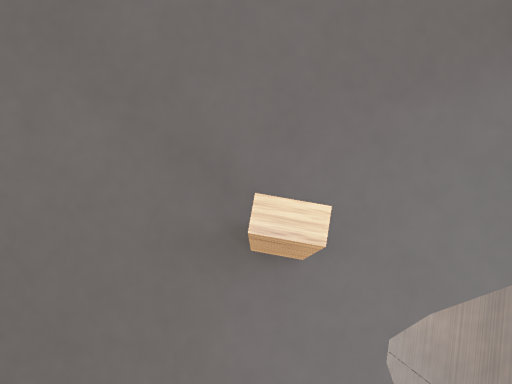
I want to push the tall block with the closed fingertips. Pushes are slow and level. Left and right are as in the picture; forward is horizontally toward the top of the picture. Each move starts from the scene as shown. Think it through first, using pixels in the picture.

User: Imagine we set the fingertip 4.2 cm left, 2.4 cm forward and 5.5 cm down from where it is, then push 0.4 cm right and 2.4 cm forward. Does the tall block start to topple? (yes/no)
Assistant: Center of mass: (283, 232)
Path: (277, 282) to (286, 230)
The push is 5.9 cm up, and the edge of the base is 0.8 cm past the center of mass.
Tipping takes table friction over about 0.1, and most tables have more.
Answer: yes

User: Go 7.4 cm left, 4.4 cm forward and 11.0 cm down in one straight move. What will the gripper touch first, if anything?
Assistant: Path of the gripper's tip: (410, 355) to (218, 248)
Height above the table: 11.4 cm to 0.4 cm
After 9.2 cm, a finger hits the tall block at (247, 232).
Answer: The tall block
